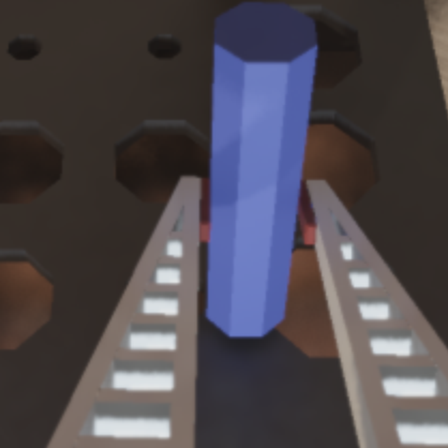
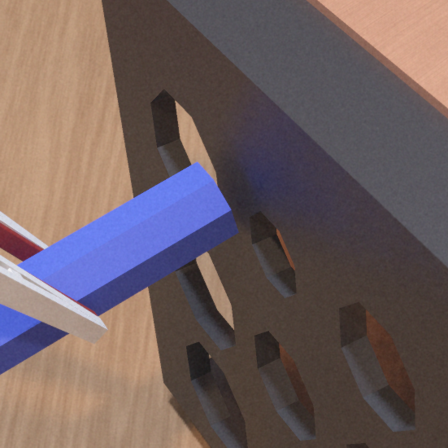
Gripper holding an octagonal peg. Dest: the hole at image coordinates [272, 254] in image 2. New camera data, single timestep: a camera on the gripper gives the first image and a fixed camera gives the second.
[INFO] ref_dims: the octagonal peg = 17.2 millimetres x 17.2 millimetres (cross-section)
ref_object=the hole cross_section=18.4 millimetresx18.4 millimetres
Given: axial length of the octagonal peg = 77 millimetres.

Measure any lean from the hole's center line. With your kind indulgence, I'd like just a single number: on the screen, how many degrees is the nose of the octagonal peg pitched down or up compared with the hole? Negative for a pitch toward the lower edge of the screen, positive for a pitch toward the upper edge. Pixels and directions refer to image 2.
+7°

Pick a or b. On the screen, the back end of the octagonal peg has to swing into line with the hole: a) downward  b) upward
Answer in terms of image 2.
b

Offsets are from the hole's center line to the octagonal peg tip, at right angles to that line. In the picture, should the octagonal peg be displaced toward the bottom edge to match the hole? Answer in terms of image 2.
Yes

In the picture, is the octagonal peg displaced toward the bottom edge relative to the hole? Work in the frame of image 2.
No

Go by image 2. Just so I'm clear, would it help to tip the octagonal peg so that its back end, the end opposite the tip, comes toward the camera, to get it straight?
Yes

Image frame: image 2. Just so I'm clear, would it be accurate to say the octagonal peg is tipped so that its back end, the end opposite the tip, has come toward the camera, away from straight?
No

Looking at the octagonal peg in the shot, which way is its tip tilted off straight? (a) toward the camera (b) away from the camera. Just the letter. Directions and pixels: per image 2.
a

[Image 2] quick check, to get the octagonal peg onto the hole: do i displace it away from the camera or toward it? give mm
toward the camera, 10.6 mm
